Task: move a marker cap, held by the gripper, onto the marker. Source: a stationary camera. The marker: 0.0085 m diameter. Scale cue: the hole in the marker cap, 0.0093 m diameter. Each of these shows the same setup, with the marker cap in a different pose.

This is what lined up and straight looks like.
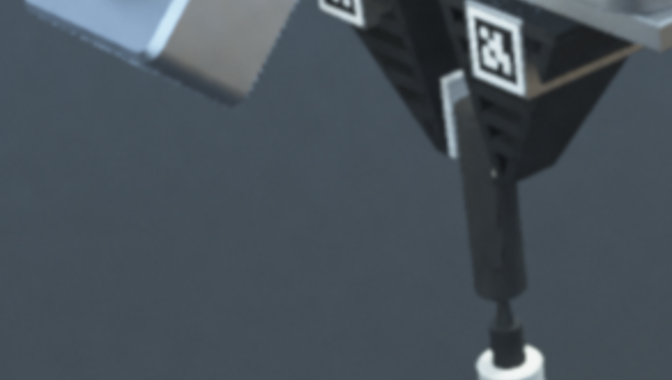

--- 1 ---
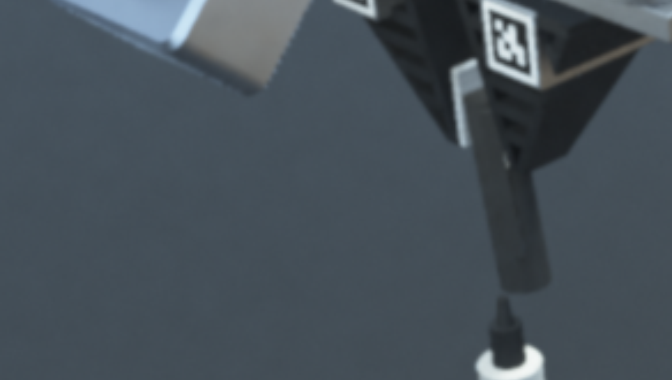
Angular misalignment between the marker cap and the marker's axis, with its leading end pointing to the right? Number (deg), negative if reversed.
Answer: 5
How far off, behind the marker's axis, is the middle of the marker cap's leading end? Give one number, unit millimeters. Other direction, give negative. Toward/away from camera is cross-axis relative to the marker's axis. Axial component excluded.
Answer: 3.8
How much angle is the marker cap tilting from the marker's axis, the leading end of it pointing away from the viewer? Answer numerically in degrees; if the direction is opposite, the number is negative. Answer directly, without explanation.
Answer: -7

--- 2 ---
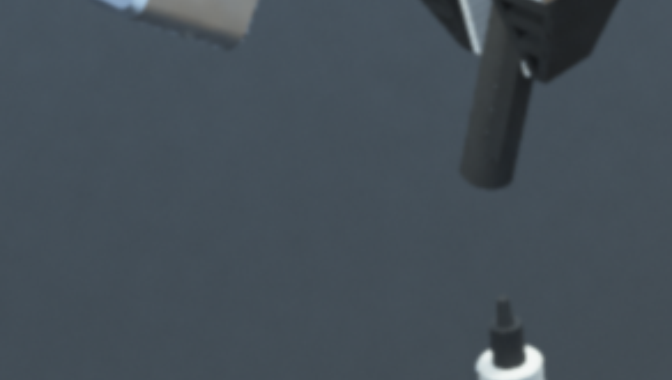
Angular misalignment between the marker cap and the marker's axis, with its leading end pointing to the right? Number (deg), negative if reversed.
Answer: -14
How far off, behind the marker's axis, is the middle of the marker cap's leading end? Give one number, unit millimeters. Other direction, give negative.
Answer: 2.7
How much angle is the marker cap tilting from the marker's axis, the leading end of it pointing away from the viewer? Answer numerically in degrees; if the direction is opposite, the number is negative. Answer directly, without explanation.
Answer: 9

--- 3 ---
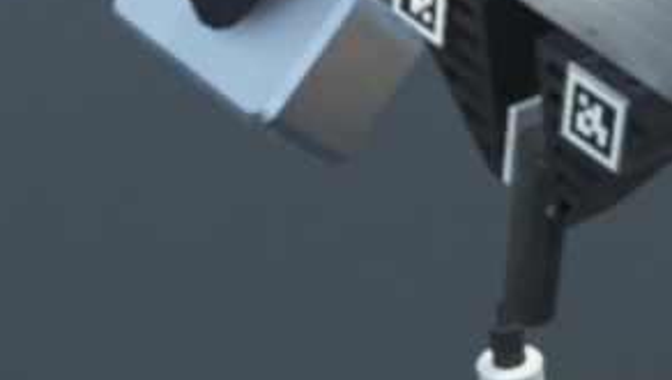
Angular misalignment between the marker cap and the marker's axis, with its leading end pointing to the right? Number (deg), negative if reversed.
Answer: -9
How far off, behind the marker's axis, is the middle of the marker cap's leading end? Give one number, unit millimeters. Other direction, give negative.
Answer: -11.7
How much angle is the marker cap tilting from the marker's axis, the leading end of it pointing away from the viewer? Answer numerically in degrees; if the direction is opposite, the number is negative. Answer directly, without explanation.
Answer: 9
